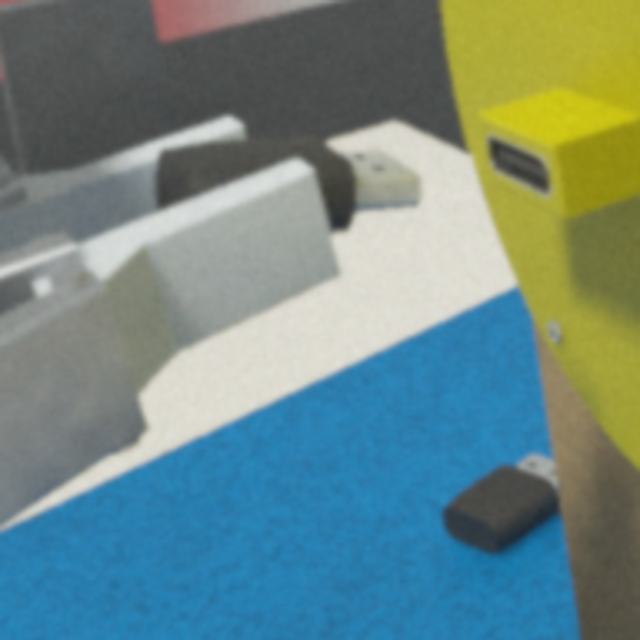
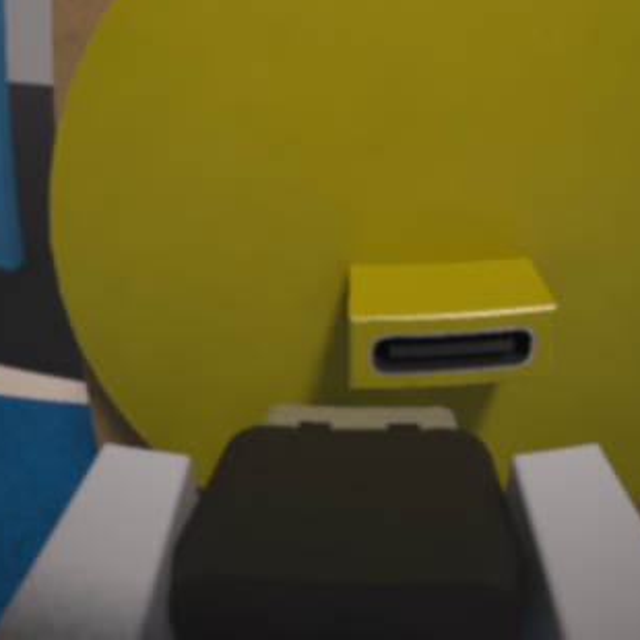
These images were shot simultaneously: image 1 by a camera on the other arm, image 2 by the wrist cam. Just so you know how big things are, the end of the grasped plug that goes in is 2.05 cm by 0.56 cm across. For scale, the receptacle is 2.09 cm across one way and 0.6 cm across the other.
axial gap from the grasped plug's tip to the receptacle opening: 15.5 mm
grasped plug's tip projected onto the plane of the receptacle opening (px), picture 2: (358, 356)
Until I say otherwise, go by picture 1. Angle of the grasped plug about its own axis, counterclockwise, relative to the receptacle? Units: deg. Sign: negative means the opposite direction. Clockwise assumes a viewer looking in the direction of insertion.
0
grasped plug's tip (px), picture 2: (360, 427)
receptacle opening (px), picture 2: (453, 352)
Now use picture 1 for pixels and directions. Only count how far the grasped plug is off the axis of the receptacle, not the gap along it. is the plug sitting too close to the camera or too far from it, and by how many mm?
too far from the camera, 11.7 mm
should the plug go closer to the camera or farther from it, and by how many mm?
closer to the camera, 11.7 mm
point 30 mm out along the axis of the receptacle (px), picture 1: (341, 222)
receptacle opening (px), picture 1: (518, 164)
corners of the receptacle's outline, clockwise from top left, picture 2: (373, 337), (533, 327), (529, 363), (372, 373)
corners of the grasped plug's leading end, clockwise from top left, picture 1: (378, 147), (422, 174), (421, 209), (376, 179)
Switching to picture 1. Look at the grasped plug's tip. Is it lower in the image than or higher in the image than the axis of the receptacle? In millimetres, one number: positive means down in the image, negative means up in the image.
-3.9
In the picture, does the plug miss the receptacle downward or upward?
It misses upward in the picture.
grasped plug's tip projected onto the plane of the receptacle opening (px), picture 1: (484, 150)
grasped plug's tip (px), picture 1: (398, 177)
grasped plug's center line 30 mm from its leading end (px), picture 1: (209, 191)
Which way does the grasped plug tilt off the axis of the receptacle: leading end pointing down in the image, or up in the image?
down
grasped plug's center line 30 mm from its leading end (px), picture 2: (347, 589)
